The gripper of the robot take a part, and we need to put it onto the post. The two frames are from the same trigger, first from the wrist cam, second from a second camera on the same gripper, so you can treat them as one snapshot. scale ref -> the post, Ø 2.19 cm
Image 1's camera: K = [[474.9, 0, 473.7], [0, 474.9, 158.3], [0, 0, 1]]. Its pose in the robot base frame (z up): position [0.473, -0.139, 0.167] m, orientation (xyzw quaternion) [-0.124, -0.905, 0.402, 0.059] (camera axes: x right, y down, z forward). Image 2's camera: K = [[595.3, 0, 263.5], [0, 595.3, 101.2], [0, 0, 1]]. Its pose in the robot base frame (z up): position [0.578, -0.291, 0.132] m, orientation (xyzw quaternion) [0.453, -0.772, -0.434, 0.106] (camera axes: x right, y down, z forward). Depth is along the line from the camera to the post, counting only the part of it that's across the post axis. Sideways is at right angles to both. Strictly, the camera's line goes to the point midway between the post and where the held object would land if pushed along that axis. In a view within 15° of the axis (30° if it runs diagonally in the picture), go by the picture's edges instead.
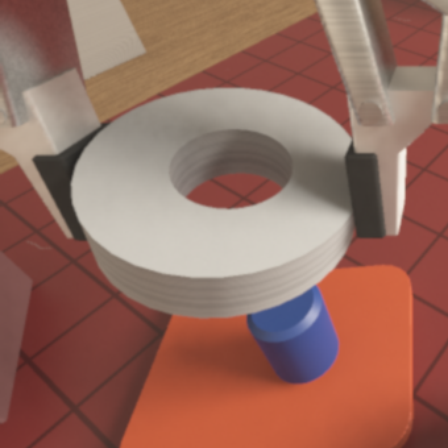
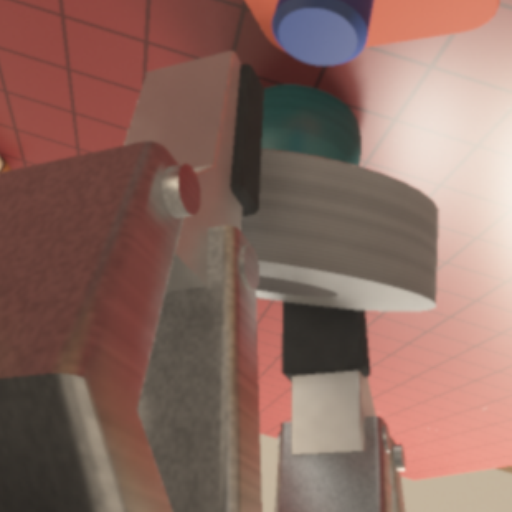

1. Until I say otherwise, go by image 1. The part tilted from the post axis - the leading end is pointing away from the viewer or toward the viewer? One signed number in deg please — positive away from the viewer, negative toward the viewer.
10.1
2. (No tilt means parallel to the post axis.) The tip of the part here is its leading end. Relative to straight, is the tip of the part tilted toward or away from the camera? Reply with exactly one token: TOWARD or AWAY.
AWAY
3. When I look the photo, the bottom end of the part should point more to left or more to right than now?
right
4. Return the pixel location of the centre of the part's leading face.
(237, 210)
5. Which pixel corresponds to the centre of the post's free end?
(282, 303)
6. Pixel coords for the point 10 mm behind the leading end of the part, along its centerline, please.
(235, 182)
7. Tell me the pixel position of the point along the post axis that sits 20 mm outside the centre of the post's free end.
(263, 264)
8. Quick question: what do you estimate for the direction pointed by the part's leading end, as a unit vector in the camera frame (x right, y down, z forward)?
[-0.28, 0.70, 0.65]
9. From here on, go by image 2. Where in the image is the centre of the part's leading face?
(278, 198)
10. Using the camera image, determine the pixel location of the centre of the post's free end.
(317, 38)
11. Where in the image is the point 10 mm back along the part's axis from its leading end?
(270, 254)
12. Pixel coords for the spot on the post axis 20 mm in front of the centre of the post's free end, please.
(300, 107)
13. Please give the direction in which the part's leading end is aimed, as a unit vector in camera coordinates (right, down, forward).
[0.14, -0.91, 0.39]
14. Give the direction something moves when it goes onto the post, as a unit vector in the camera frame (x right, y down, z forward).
[0.23, -0.77, 0.60]
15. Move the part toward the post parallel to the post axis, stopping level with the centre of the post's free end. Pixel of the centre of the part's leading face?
(318, 37)
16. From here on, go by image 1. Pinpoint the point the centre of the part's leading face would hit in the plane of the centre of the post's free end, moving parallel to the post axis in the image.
(282, 303)
